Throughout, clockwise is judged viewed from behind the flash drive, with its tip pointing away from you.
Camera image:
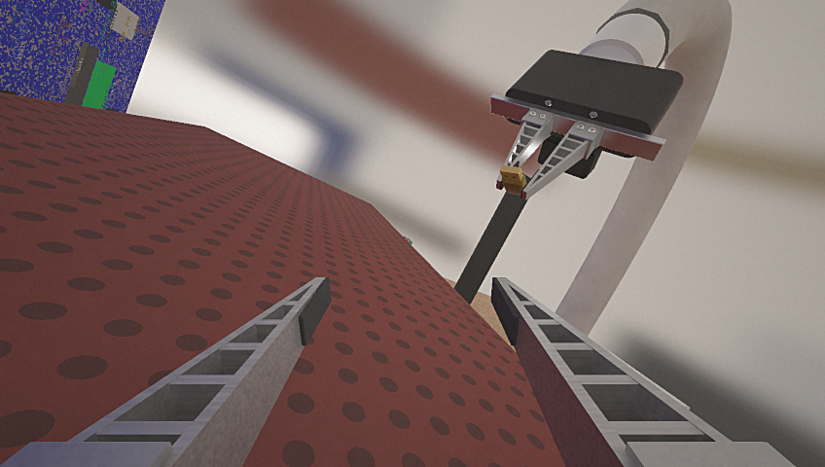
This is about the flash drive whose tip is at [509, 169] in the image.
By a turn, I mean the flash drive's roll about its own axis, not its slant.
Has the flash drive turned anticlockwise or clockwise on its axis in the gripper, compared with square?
clockwise

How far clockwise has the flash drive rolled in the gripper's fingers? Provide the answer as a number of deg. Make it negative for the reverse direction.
13
